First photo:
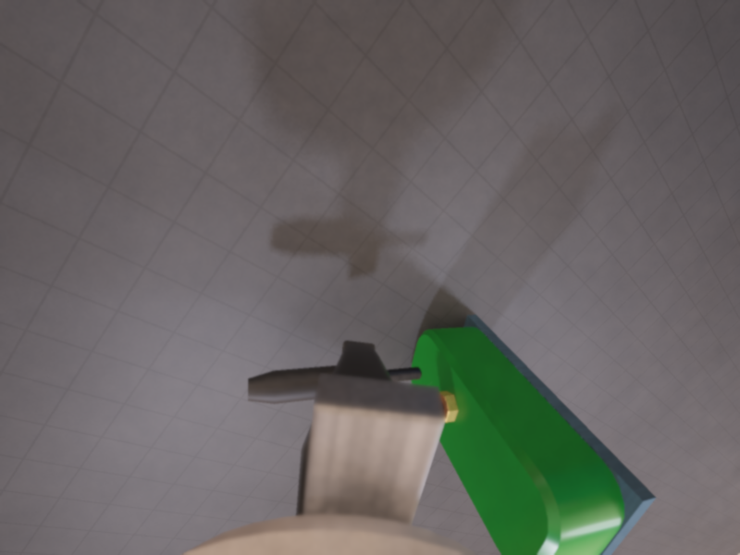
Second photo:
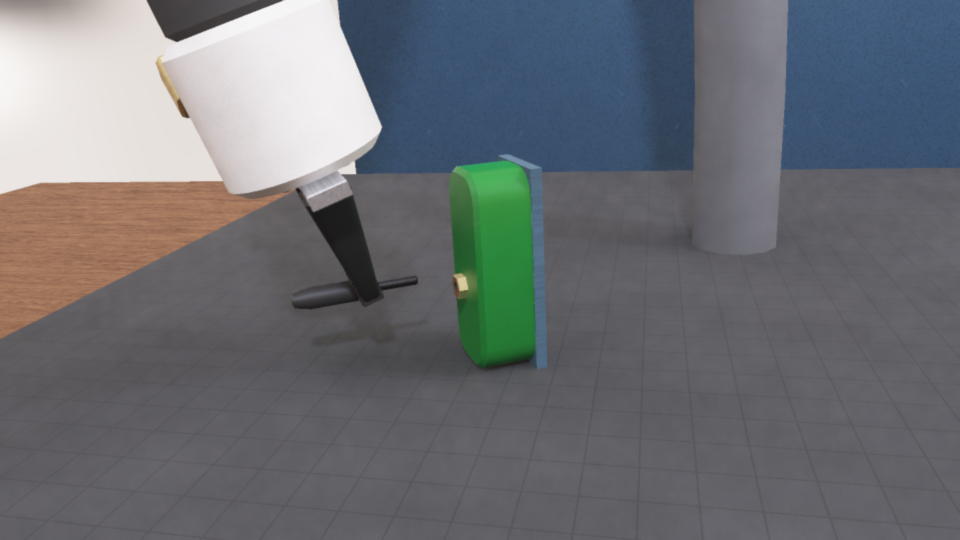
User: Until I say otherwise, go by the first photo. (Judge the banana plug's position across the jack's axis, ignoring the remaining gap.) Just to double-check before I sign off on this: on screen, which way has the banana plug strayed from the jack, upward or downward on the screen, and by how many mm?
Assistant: Upward, 11.8 mm

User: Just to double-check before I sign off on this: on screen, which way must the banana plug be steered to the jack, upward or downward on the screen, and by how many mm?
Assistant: Downward, 11.8 mm

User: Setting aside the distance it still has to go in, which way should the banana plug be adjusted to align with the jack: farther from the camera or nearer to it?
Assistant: Farther
